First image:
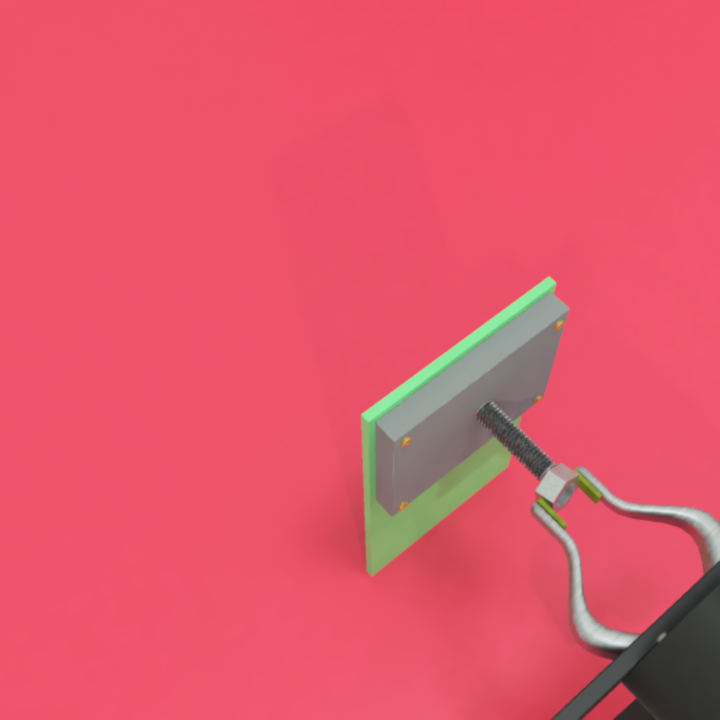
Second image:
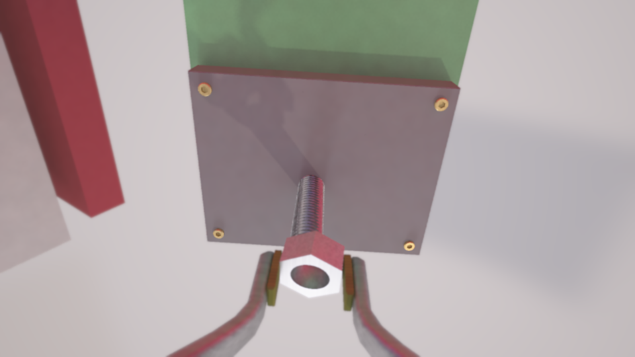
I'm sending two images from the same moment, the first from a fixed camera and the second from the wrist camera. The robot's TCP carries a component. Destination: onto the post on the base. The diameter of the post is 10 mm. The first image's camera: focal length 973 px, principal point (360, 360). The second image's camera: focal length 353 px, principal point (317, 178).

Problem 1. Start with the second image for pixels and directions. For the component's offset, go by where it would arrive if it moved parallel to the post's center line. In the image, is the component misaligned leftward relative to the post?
No
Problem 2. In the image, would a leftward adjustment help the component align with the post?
Yes
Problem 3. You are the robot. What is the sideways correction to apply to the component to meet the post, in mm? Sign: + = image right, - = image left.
-3 mm
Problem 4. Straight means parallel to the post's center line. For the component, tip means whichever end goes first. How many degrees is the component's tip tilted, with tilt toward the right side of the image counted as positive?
6°
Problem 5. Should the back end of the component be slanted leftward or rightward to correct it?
It should be slanted rightward.
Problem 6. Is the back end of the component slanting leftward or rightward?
It slants leftward.
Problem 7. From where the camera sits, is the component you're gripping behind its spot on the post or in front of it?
In front
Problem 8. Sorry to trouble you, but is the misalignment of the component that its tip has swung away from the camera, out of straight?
No
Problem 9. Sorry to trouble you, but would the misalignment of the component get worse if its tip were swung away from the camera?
No
